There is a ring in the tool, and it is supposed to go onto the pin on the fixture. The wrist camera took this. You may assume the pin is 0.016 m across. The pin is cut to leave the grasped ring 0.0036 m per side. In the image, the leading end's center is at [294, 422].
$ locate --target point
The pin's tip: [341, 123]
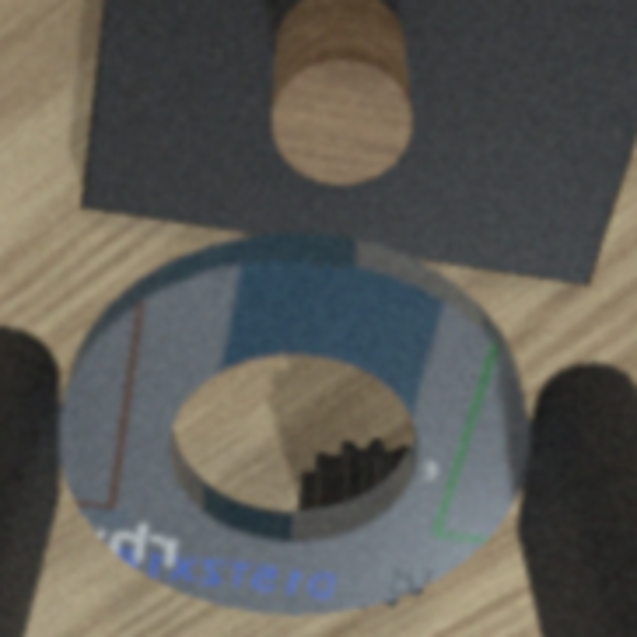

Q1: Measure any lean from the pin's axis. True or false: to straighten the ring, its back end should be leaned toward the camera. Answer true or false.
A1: true
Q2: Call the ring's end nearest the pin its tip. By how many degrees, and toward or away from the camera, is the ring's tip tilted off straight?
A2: 2 degrees, toward the camera.
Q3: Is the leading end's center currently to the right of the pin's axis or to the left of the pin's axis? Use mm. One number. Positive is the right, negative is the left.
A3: -5
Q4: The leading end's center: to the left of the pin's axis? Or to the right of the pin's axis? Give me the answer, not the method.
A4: Left
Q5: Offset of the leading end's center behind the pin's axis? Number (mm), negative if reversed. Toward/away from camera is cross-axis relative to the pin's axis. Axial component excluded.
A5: 7
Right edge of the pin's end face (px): [411, 123]
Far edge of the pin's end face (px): [341, 183]
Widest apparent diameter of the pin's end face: 139 px
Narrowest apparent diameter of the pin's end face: 123 px
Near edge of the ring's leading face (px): [292, 231]
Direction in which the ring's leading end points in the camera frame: [0.01, -0.62, 0.79]
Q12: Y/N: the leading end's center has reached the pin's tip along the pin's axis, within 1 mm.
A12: No
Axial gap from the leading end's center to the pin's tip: 46 mm
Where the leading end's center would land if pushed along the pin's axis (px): [299, 178]
